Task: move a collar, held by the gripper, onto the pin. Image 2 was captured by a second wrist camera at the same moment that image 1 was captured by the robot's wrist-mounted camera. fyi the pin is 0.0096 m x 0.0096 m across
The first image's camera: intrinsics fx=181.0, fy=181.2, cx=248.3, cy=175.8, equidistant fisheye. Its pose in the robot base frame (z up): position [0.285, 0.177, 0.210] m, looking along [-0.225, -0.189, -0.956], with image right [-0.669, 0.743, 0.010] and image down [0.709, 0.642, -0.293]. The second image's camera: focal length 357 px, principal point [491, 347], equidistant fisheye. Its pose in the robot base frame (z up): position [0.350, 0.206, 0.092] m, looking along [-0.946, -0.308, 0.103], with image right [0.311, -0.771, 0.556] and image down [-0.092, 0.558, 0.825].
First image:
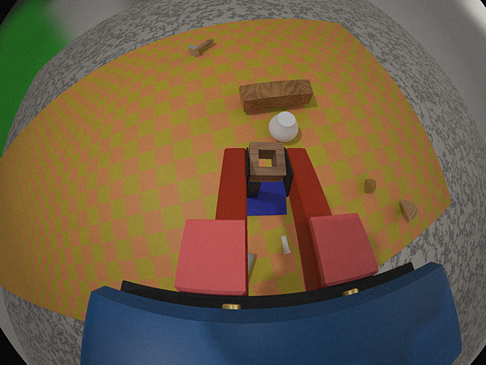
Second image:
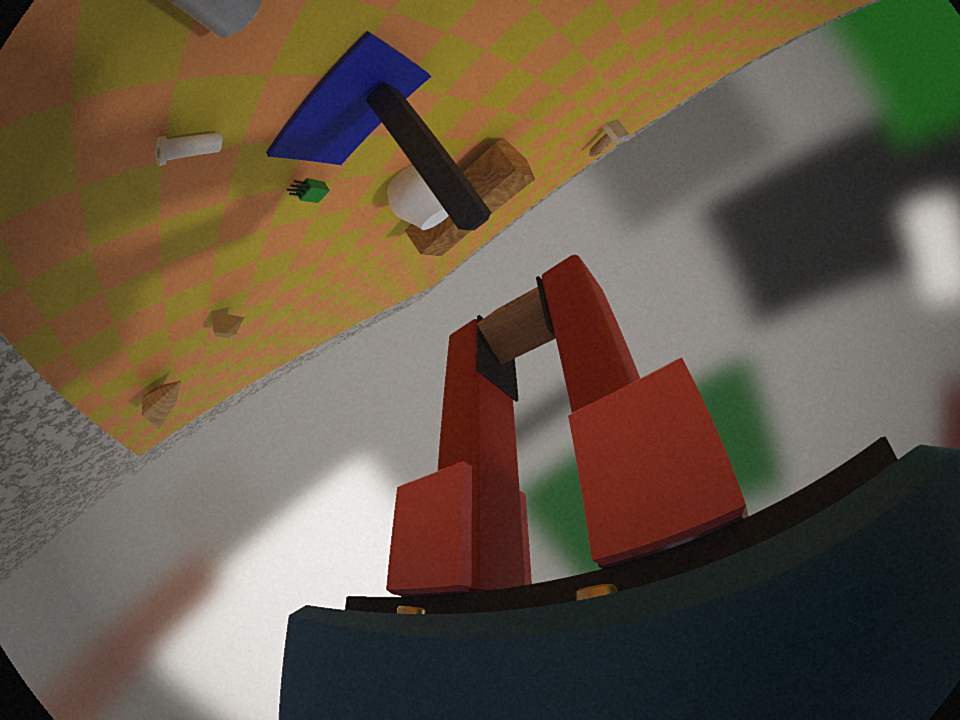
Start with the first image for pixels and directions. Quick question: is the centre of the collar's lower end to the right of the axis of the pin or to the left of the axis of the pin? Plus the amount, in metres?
Right, 0.0044 m
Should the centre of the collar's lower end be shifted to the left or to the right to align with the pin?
Left
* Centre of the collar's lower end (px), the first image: [263, 166]
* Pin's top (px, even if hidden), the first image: [255, 177]
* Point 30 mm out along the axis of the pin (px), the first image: [257, 164]
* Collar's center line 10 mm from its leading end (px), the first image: [266, 161]
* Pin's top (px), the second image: [478, 225]
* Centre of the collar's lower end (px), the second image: [513, 301]
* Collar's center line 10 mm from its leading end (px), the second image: [529, 328]
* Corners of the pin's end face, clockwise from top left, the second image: [468, 230], [482, 219], [488, 220], [474, 230]
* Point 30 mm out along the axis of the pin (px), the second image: [531, 302]
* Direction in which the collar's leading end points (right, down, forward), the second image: [-0.50, -0.86, -0.13]
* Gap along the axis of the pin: 0.0266 m
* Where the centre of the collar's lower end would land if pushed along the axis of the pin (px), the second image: [467, 233]
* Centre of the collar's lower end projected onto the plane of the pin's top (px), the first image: [260, 177]
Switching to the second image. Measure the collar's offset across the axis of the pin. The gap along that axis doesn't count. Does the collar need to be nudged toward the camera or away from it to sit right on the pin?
Toward it
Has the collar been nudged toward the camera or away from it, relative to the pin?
Away from it
